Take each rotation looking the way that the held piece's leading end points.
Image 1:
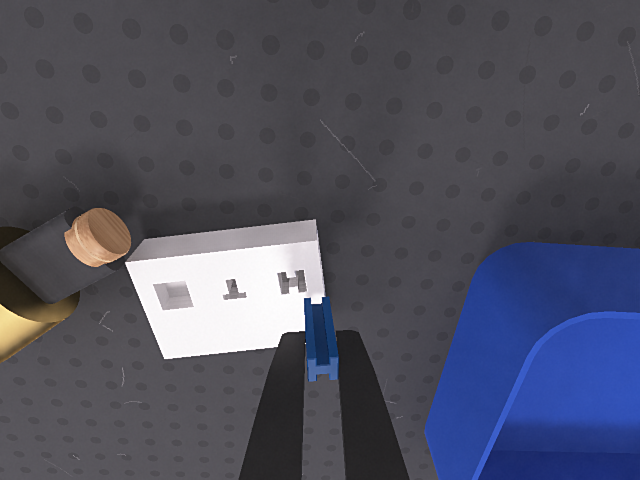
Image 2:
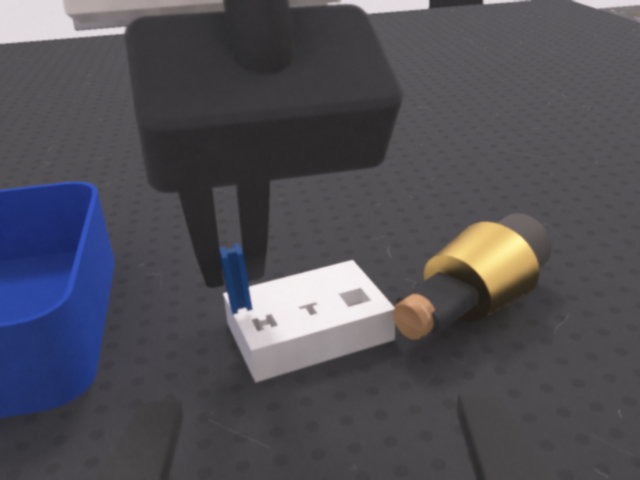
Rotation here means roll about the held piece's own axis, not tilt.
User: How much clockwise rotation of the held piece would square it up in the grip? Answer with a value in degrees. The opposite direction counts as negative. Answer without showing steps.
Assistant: 0.0
